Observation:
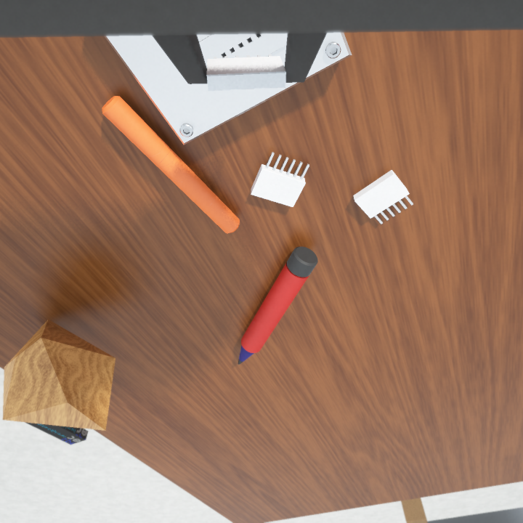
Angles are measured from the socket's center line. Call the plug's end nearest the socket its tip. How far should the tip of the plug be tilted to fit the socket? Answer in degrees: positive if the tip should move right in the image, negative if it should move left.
+3°
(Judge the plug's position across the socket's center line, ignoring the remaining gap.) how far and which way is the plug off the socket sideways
0.9 mm left
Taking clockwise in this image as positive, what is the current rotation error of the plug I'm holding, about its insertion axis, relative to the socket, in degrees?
+27°
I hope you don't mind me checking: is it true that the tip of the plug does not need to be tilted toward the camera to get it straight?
No
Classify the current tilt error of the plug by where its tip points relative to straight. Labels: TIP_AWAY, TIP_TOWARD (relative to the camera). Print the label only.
TIP_AWAY
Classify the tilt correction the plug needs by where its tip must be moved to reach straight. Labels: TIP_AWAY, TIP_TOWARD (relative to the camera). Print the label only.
TIP_TOWARD
